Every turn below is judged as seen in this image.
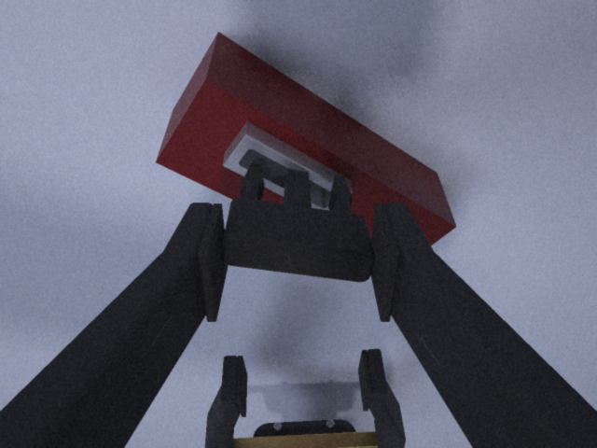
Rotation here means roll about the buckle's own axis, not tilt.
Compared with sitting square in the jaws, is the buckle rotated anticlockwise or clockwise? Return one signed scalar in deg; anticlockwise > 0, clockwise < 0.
-10
